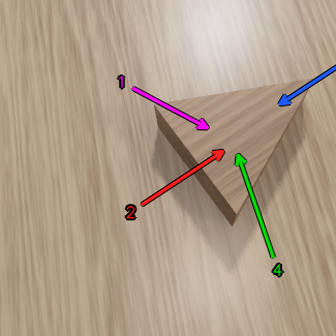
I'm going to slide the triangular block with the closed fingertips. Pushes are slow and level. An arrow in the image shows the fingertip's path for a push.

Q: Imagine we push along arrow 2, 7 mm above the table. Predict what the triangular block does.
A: It slides along with almost no turn.
